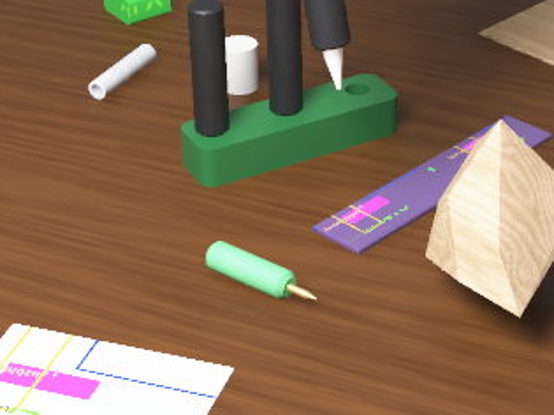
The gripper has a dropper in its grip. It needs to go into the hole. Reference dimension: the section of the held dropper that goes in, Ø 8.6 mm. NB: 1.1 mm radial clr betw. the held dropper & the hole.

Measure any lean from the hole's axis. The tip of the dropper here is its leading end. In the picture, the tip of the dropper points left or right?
right
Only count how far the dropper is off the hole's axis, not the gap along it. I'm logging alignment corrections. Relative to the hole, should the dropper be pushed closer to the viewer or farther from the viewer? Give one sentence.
It should be pushed farther from the viewer.
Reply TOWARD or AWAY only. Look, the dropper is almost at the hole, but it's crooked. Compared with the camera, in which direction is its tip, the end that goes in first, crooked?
TOWARD
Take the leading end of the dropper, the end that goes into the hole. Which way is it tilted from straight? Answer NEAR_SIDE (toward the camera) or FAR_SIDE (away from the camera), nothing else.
NEAR_SIDE
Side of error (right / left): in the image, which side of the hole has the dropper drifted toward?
Left
